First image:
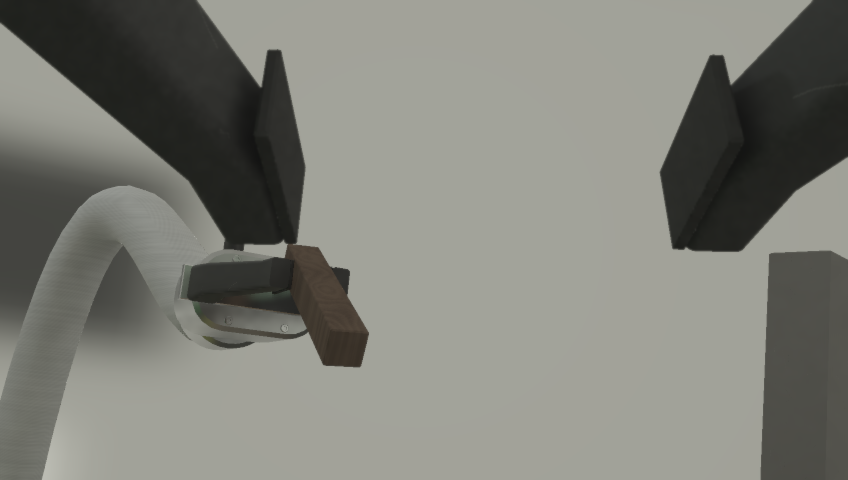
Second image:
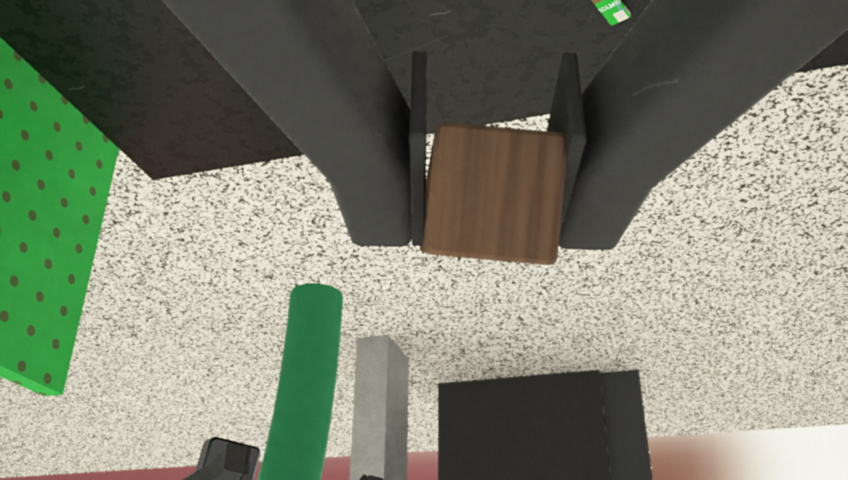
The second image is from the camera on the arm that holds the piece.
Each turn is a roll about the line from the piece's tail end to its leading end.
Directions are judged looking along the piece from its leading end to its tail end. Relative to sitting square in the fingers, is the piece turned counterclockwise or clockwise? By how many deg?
Counterclockwise, 4 deg

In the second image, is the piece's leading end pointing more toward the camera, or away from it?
Away

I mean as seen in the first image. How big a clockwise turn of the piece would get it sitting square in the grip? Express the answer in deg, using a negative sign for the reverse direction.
4
